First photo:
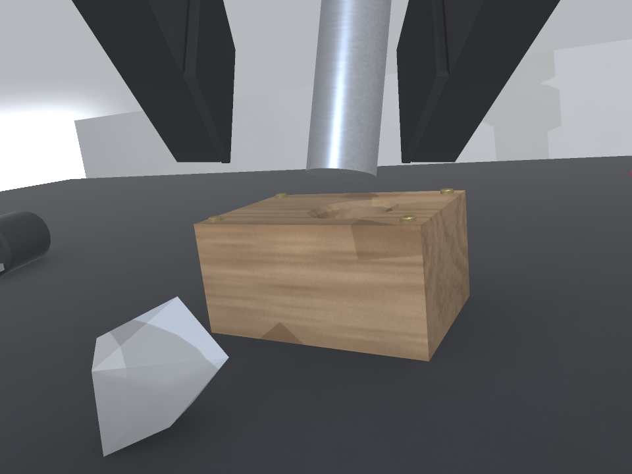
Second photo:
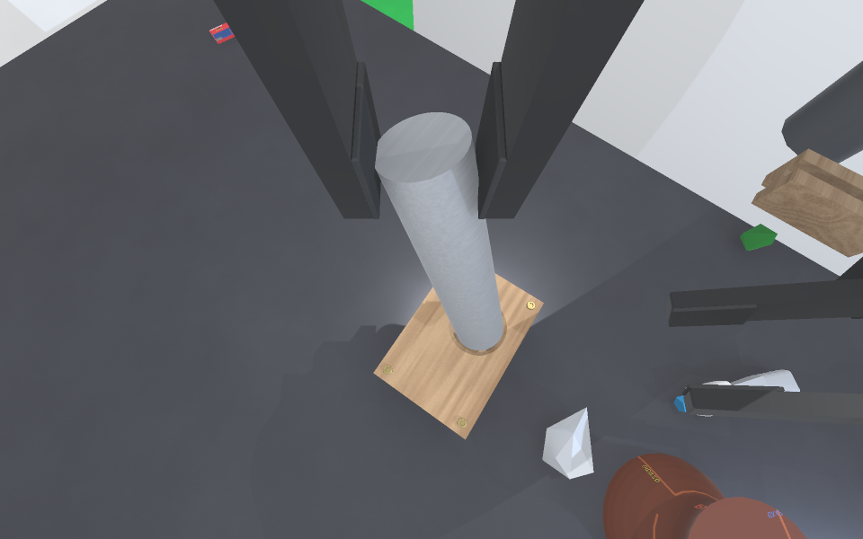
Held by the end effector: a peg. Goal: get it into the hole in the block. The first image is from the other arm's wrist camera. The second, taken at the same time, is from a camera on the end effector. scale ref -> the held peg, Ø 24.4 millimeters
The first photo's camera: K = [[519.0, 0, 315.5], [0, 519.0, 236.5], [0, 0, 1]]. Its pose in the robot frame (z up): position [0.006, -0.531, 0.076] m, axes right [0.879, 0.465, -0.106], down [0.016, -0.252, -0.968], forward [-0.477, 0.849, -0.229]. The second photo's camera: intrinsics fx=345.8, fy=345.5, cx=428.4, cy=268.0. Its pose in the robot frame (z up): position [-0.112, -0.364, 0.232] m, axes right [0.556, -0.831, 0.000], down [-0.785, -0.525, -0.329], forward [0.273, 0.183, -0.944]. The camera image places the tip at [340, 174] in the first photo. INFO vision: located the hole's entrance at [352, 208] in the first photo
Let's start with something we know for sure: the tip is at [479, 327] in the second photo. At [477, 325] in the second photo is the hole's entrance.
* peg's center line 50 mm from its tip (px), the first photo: [353, 33]
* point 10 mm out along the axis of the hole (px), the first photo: [350, 180]
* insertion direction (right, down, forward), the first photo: [0.11, 0.97, 0.23]
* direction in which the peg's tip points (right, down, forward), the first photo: [-0.09, 1.00, -0.03]
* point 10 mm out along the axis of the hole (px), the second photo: [480, 322]
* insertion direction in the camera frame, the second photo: [0.00, 0.33, 0.94]
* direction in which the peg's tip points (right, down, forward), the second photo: [0.24, 0.52, 0.82]
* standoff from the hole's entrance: 12.3 mm
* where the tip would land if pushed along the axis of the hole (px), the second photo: [476, 331]
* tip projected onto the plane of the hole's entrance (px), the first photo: [344, 209]

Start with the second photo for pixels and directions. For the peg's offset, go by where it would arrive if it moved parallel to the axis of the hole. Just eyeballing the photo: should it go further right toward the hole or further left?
It should go further right.

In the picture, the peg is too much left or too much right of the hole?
Too much left

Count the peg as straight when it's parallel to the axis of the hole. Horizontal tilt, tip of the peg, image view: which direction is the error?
Right

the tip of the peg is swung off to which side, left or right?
right

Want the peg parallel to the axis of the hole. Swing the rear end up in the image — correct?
no

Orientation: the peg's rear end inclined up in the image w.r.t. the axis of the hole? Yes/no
yes

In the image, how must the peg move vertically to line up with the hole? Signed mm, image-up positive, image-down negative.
+3.0 mm
